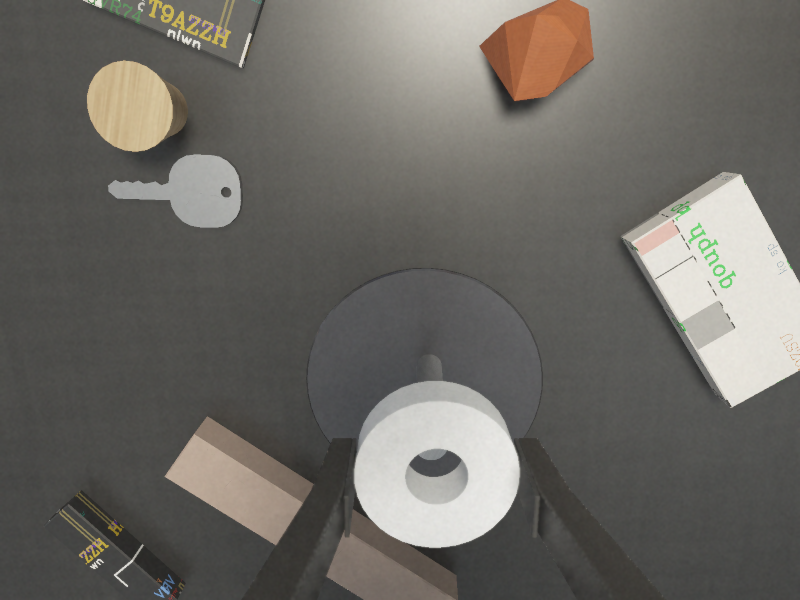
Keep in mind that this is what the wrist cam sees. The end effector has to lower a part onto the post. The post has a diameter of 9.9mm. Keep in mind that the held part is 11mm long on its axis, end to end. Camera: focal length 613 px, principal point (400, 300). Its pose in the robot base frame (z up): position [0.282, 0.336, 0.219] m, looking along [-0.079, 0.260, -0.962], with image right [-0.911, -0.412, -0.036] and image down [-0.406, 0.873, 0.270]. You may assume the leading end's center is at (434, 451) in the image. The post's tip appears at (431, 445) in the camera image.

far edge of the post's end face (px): (431, 460)
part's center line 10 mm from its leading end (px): (436, 474)
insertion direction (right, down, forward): [0.04, -0.27, 0.96]
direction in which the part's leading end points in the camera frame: [0.00, -0.27, 0.96]

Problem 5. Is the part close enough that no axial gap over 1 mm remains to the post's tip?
no
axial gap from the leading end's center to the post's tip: 38 mm
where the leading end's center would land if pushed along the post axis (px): (431, 385)
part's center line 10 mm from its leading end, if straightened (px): (434, 474)

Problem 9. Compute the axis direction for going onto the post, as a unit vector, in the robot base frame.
[0.00, 0.00, -1.00]

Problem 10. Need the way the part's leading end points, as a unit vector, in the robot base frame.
[0.03, 0.01, -1.00]

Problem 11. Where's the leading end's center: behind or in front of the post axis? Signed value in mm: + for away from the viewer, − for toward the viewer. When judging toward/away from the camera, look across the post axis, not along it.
-19

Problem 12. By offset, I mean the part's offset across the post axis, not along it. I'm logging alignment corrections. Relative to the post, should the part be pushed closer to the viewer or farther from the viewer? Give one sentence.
It should be pushed farther from the viewer.

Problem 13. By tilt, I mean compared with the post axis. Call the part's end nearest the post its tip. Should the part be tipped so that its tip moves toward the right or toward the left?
Its tip should move toward the right.

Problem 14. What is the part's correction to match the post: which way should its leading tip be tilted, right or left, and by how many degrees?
Right, 2 degrees

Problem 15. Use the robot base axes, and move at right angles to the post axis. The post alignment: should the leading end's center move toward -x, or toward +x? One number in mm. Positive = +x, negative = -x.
-8

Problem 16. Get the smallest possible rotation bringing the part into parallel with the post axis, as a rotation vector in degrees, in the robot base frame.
[-1, 2, 0]

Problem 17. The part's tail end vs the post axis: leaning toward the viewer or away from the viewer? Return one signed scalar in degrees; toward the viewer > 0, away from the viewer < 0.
0

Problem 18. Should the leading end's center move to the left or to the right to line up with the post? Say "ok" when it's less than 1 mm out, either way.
ok
